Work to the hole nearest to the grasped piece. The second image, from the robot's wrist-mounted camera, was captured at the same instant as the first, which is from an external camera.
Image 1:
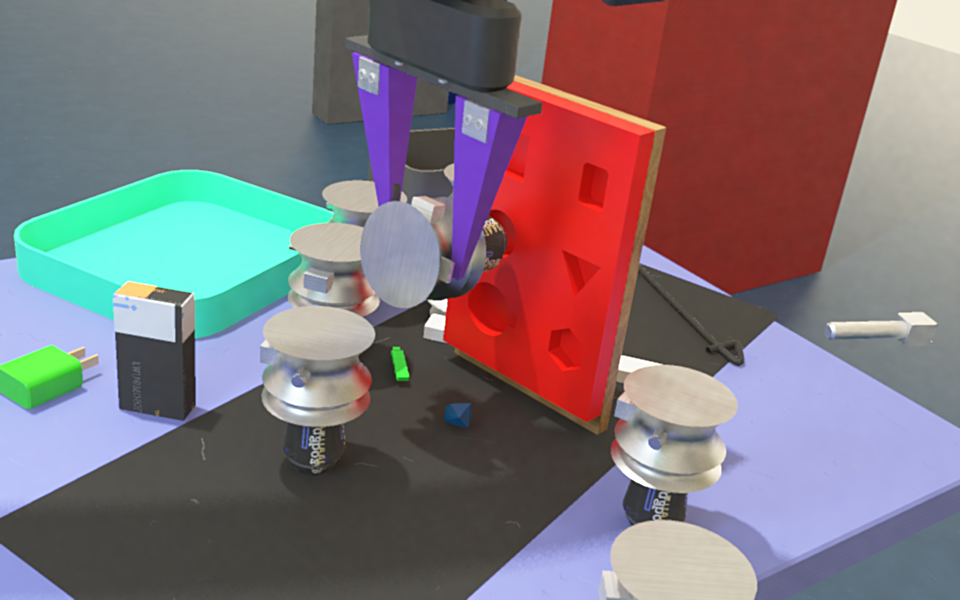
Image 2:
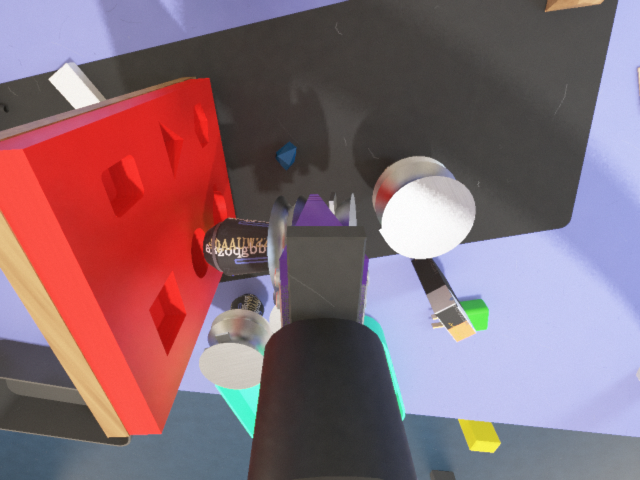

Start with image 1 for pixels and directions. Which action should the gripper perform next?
Swing the grasped piece's tail end 6.3 degrees down in the image and 7.6 degrees away from the camera, pivoting on its tip. Move the grasped piece 3.4 mm up in the image and 1.0 mm away from the camera. Then slide it straight in.
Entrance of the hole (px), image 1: x=497, y=233
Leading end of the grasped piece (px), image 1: x=493, y=241
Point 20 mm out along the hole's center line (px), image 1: x=475, y=240
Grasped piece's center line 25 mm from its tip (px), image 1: x=467, y=244
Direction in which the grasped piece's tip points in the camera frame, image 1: [0.61, -0.13, 0.78]
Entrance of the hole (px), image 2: x=200, y=253
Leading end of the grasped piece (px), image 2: x=211, y=246
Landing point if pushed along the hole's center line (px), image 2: x=200, y=247
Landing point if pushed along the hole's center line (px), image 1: x=500, y=238
